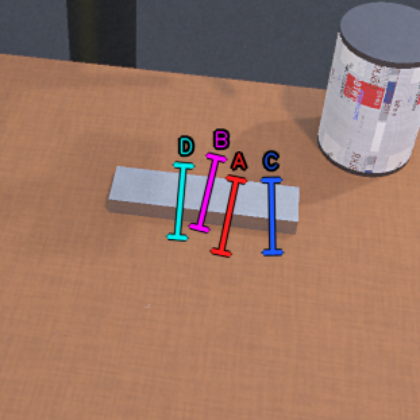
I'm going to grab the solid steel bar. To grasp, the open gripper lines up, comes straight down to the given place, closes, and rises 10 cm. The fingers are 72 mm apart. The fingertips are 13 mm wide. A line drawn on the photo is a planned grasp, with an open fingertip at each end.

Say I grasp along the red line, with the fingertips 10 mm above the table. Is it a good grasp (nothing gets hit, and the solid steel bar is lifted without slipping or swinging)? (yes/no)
yes
